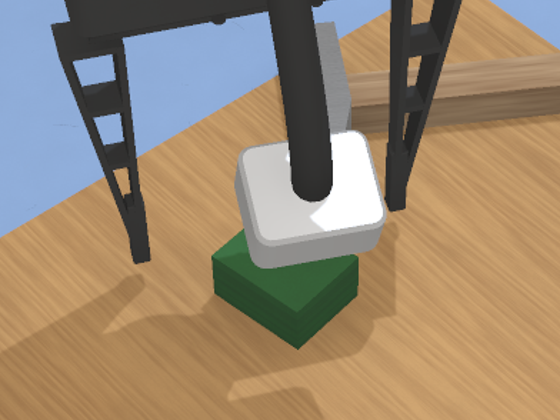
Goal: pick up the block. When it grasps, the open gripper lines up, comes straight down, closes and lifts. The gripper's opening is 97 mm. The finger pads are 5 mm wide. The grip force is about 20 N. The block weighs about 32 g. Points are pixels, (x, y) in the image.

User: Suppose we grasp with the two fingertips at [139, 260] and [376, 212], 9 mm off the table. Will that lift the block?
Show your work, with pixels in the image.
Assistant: Way in: clear.
The fingers overlap it by 14 mm from their tips.
They meet a corner or a slope.
That's too steep for friction to hold.
Answer: No
